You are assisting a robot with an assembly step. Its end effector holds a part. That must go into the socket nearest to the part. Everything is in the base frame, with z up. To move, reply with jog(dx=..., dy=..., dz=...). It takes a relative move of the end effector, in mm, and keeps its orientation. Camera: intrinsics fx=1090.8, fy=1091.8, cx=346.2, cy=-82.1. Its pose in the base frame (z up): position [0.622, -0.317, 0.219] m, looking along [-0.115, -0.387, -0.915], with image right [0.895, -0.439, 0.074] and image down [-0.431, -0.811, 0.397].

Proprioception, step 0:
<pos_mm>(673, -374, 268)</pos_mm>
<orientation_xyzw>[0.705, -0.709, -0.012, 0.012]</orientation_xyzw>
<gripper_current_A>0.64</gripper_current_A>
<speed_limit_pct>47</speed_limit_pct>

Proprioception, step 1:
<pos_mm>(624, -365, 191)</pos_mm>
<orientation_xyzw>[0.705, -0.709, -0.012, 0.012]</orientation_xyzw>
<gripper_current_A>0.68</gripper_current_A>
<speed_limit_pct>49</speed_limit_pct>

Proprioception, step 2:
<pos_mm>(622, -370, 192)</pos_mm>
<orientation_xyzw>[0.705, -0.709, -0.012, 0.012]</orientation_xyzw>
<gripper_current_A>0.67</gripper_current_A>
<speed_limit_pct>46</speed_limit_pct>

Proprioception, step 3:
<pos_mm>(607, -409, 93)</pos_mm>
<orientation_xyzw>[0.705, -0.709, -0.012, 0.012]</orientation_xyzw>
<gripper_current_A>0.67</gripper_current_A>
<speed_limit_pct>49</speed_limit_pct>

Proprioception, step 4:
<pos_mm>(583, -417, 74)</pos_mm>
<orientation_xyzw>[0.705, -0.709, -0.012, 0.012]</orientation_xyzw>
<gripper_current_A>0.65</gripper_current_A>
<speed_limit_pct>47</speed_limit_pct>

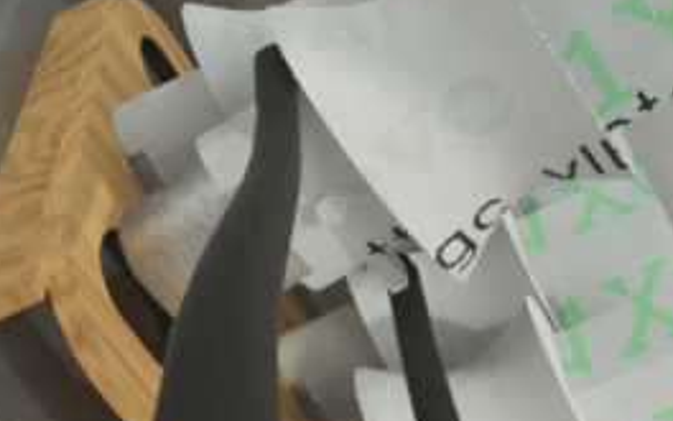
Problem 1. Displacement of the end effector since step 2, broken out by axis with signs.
(-39, -47, -118)

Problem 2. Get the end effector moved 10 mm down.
jog(dx=0, dy=0, dz=-10)

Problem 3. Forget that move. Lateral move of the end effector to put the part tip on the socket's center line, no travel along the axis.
jog(dx=0, dy=-1, dz=3)

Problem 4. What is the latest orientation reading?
[0.705, -0.709, -0.012, 0.012]
